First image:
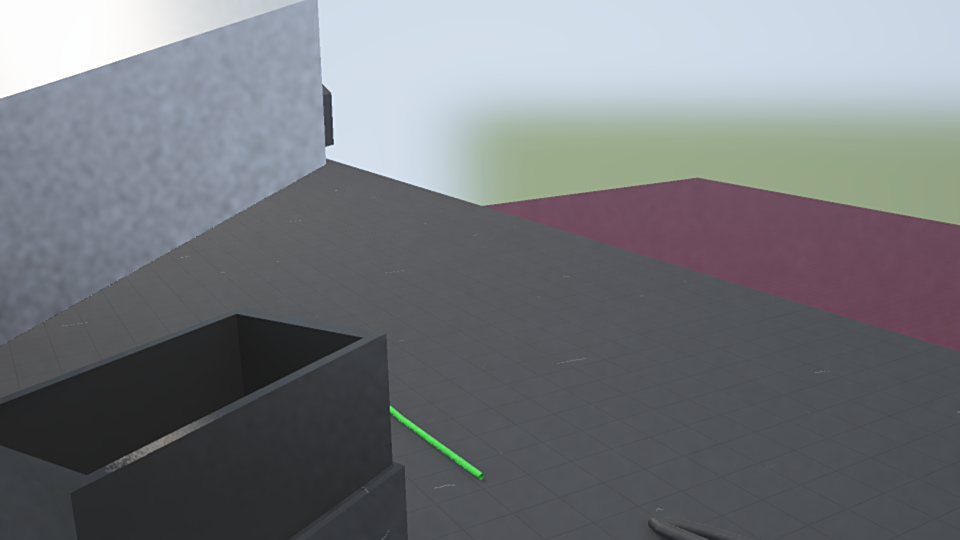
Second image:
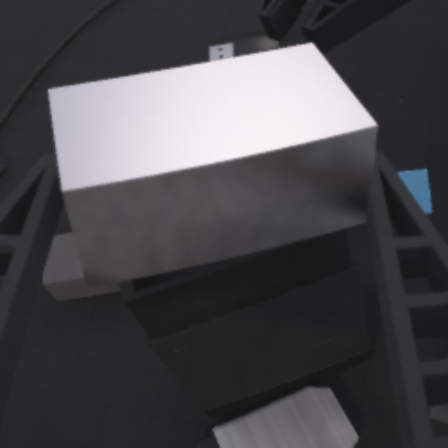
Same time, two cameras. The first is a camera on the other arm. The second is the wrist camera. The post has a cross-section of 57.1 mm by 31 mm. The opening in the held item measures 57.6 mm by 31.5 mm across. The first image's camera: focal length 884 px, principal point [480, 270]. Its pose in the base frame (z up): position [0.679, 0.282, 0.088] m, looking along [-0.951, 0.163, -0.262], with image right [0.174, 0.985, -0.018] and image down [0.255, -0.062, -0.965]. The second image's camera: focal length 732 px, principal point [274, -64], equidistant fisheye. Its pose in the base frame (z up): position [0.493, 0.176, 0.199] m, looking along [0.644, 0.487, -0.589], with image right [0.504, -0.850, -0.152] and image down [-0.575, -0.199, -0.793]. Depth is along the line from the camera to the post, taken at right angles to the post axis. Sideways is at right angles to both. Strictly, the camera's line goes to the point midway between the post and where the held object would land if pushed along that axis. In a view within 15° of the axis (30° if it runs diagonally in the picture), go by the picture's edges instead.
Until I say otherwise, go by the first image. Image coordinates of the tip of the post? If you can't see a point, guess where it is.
[178, 376]
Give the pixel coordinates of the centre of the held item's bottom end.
[97, 210]
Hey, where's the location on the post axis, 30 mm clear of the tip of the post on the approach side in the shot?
[153, 164]
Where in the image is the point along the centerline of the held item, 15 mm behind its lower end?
[77, 109]
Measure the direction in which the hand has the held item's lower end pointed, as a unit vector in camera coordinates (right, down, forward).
[-0.04, 0.85, 0.52]
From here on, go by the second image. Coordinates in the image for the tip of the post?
[216, 216]
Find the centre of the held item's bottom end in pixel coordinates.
[211, 205]
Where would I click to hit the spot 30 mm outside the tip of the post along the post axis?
[187, 147]
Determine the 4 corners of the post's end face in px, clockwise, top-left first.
[99, 205], [299, 134], [344, 222], [123, 302]
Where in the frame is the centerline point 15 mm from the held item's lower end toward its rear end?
[206, 153]
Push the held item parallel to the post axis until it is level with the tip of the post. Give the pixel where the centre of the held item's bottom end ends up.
[232, 253]
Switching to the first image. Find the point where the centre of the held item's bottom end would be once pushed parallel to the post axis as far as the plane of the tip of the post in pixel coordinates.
[118, 363]
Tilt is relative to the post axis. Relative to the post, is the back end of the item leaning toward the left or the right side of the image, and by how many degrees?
Toward the left side, 3 degrees
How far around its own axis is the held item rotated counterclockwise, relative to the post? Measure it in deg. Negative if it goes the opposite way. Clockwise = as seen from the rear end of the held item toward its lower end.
1
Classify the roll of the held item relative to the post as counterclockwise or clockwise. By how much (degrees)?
1° counterclockwise
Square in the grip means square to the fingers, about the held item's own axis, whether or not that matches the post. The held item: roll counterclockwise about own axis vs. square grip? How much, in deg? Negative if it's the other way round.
18
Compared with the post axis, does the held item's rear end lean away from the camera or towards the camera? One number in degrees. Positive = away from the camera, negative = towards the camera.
-16
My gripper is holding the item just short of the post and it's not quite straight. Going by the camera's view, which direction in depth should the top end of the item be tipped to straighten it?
Away from the camera
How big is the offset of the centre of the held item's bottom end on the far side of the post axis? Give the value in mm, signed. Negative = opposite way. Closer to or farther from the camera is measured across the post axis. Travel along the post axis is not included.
9
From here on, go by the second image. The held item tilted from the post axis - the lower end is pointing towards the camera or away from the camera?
towards
